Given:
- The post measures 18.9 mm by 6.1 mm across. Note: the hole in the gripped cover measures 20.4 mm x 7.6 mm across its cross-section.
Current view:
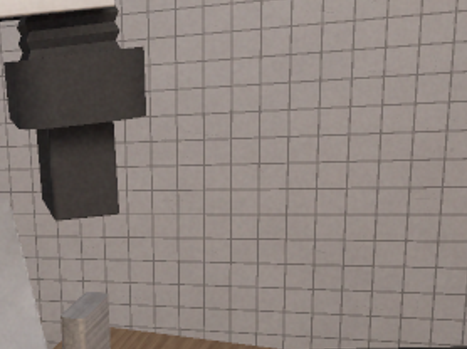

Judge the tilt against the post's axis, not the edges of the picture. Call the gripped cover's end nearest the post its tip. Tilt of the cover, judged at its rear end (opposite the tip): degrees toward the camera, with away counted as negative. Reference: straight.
-2°
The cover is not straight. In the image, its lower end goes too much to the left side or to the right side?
right
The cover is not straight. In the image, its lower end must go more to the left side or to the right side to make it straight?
left
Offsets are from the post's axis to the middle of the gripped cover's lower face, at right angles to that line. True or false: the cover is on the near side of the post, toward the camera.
True
